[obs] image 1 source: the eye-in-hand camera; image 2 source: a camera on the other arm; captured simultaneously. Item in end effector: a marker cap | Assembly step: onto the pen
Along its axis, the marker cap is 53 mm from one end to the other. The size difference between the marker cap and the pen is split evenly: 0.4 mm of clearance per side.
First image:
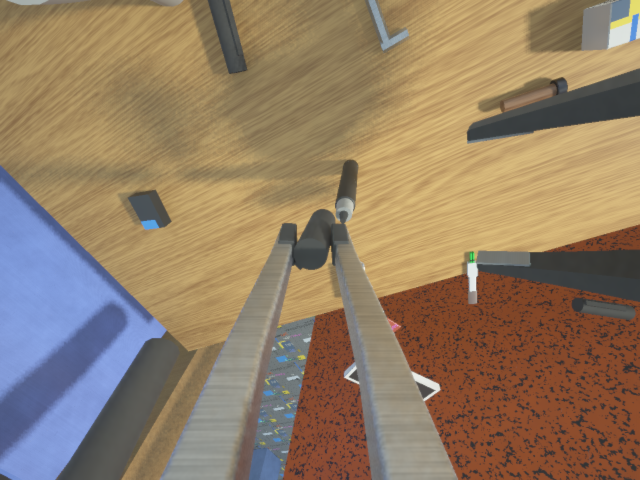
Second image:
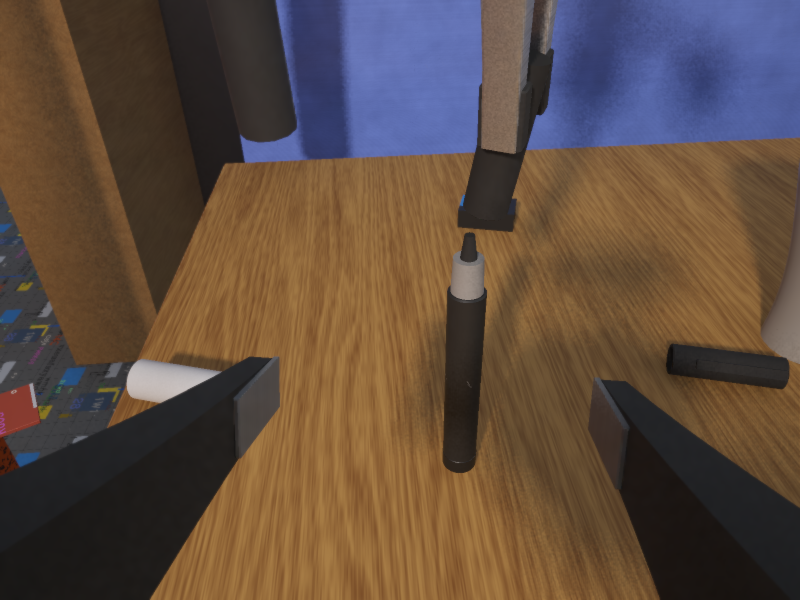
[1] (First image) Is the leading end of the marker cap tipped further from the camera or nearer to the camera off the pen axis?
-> Further
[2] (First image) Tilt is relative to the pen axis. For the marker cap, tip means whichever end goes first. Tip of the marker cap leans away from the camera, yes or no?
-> Yes
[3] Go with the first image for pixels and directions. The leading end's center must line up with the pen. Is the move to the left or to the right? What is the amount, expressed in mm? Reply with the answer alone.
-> Right, 12.4 mm
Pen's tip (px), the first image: [342, 220]
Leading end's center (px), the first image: [323, 221]
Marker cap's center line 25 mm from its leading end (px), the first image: [318, 234]
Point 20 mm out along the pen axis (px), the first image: [340, 236]
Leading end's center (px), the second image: [485, 208]
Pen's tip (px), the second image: [469, 234]
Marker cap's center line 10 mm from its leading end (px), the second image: [491, 183]
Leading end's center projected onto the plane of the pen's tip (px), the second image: [484, 219]
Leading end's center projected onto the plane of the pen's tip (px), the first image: [323, 217]
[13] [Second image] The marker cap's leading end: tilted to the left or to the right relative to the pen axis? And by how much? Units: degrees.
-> Left, 9.8 degrees
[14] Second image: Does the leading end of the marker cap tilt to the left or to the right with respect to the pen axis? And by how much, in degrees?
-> Left, 9.8 degrees
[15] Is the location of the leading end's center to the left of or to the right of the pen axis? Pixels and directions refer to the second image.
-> Right
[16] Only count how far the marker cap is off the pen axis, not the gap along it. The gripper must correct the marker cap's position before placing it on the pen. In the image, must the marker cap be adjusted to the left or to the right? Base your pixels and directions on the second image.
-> To the left
